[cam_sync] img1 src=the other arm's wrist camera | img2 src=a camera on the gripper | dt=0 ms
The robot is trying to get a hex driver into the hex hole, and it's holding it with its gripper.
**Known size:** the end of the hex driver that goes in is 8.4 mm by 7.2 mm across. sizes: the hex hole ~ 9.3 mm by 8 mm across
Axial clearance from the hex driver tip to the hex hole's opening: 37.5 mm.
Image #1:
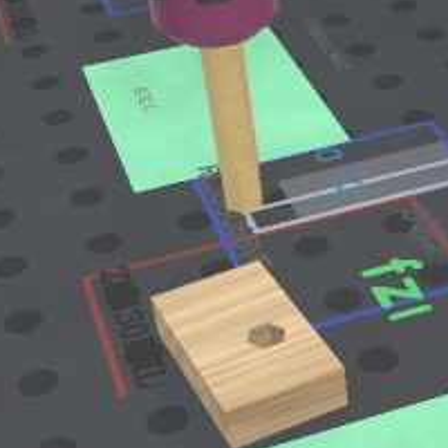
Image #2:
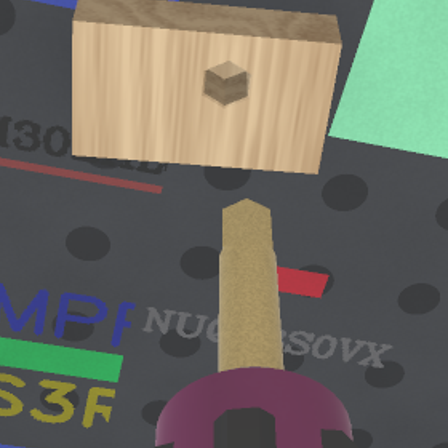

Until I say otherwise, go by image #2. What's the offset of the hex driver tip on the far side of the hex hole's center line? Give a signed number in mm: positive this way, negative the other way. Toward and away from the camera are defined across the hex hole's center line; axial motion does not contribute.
1.7

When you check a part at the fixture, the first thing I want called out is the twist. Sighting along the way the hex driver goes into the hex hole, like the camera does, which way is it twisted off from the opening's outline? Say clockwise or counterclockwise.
counterclockwise

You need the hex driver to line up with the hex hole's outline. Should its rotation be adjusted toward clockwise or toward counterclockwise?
It should be adjusted toward clockwise.
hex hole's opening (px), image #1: (266, 334)
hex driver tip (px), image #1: (245, 204)
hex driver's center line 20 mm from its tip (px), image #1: (232, 119)
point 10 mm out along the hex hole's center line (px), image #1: (261, 300)
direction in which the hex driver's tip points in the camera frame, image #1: [0.06, 0.76, 0.65]
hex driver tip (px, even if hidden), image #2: (246, 218)
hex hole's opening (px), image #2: (227, 84)
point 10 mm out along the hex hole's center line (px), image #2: (227, 114)
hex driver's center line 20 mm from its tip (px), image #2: (249, 307)
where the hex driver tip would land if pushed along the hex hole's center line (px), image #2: (241, 92)
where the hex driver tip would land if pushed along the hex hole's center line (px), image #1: (266, 343)
